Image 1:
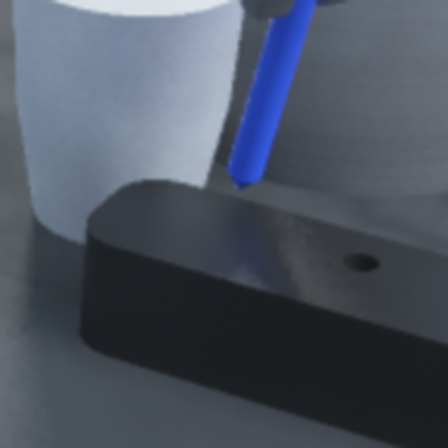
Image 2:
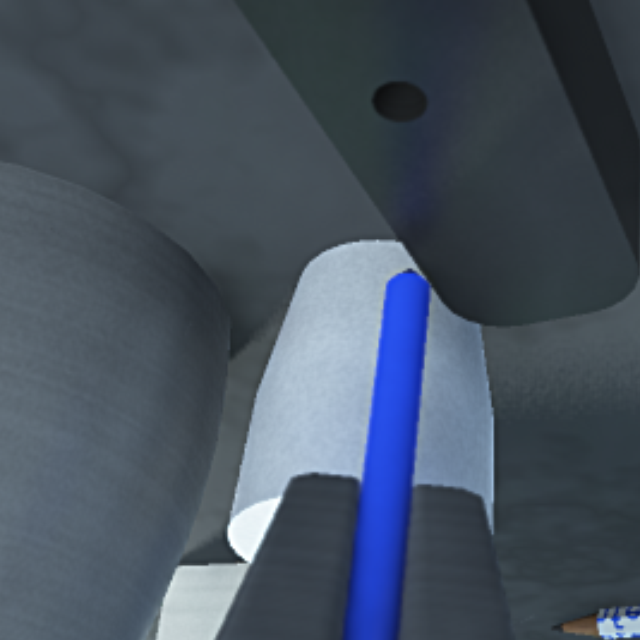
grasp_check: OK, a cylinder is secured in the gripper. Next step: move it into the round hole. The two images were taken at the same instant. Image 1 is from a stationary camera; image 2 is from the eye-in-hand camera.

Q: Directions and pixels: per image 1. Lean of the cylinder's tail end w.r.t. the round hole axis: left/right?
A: Right

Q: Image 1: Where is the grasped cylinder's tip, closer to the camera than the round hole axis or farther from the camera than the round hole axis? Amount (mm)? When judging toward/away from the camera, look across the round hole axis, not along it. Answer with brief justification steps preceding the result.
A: Image 1: leading end at (239, 187), round hole at (361, 262)
Image 2: leading end at (410, 272), round hole at (399, 102)
Let g be the gap along the axis, d the offset away from image 1's camera, and s the offset to the right in image 1
s ≈ -18.4 mm
In image 1 it looks 8.5 mm out along the axis: 0.88 g + 0.47 d + 0.01 s = 8.5
In image 2 it looks 3.3 mm across the axis (right is positive): -0.66 d - 0.75 s = 3.3
Solving: g = 1.4 mm, d = 15.9 mm
Final answer: 15.9 mm farther

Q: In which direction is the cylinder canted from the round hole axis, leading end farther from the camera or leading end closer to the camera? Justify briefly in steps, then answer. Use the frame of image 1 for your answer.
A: If it were straight, the cylinder would be seen about 63° from end-on
It's seen about 54° from end-on
Its tail end leans 63 - 54 = 9° closer to the camera, so its leading end points farther from the camera
Final answer: Farther
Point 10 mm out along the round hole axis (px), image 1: (370, 197)
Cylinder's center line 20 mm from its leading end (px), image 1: (273, 74)
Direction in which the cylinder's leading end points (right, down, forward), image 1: [-0.19, 0.67, 0.72]
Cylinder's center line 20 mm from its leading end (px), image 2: (395, 402)
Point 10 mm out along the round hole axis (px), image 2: (390, 187)
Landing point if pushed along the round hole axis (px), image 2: (411, 261)
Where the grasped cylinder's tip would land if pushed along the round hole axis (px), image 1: (238, 196)

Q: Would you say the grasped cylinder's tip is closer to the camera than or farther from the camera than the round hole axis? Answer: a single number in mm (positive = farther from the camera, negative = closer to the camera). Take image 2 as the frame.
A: 24.1

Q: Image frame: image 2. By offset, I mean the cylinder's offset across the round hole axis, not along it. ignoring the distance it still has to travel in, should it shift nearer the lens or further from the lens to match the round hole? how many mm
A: nearer the lens, 24.1 mm
